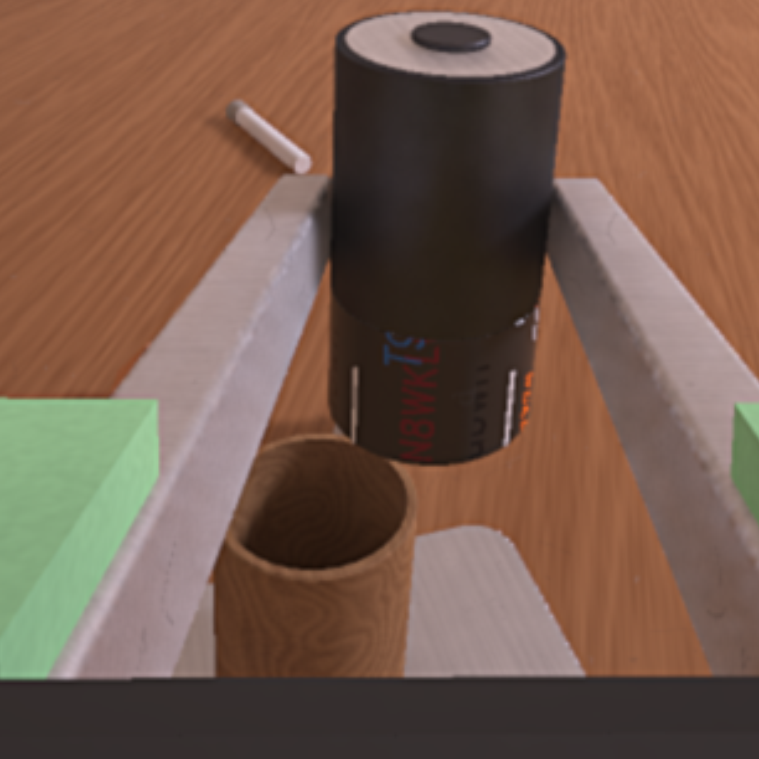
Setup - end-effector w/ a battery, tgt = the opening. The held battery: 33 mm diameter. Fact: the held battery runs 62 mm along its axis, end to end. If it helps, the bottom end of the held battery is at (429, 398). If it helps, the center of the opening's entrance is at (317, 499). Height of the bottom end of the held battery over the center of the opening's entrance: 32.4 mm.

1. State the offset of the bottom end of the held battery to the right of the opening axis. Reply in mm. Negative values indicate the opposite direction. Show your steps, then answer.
Tip at (429, 398), opening at (317, 499)
Gap along the axis ≈ 32.4 mm
Pushed straight in, it lands at (416, 553)
Its miss has a component of 102.1 px to the right
Scale that way ≈ 5.6 px/mm
Offset = 102.1 / 5.6 = 18.2 mm
So: 18.2

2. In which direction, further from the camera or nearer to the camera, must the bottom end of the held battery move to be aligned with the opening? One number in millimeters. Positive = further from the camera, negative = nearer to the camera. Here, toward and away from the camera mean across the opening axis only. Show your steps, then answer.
Tip at (429, 398), opening at (317, 499)
Gap along the axis ≈ 32.4 mm
Pushed straight in, it lands at (416, 553)
Its miss has a component of 51.6 px nearer to the camera
Scale that way ≈ 4.18 px/mm
Offset = 51.6 / 4.18 = 12.3 mm
So: 12.3

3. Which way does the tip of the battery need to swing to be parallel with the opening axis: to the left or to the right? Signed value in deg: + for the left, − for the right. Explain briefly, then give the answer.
Tip at (429, 398)
50 mm back along its center line: (446, 113)
If it were straight, that would be at (452, 113)
The difference has a component of 6.4 px to the left
At about 6.83 px/mm, that's 6.4 / 6.83 = 0.9 mm
Its rear end leans asin(0.9 / 50) = 1° that way, so its tip points to the right
So: 1
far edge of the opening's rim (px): (324, 438)
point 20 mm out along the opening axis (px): (320, 408)
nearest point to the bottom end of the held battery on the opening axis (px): (323, 349)
